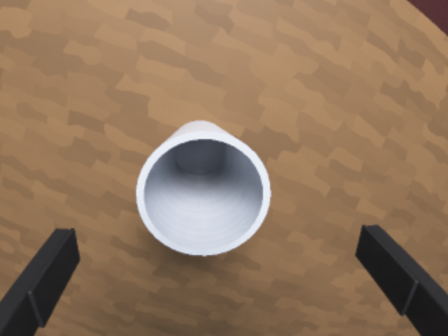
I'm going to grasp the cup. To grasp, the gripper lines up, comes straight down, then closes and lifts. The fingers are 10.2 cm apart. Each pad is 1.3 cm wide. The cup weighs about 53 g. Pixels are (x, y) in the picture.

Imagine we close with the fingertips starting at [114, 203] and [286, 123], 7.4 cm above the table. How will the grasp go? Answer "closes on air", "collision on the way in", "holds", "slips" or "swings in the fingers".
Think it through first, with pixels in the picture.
Way in: clear.
The fingers overlap it by 2.0 cm from their tips.
Width at the pads: 6.2 cm
Once gripped, the pads press on it about 10° from head-on.
Weight: about 53 g
Center of mass: [201, 168], 1.0 cm horizontally from the middle of where it's gripped
The pads can hold that.
Answer: holds
